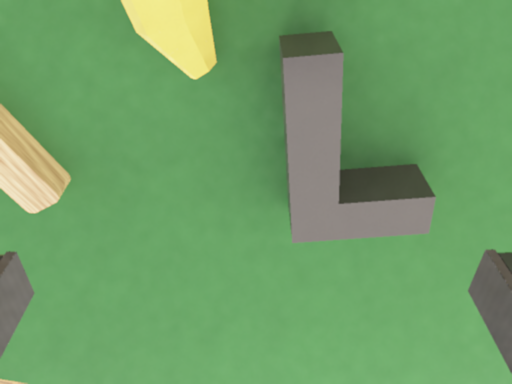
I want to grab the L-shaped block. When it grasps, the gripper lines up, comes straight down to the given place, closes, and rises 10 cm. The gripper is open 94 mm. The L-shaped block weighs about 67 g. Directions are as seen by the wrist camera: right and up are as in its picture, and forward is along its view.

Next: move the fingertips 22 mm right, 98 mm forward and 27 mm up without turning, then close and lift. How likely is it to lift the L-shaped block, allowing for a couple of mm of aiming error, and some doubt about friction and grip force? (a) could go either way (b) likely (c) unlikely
b

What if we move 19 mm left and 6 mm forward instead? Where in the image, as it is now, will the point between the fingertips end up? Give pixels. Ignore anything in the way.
[168, 265]

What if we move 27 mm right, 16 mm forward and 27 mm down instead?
[362, 369]
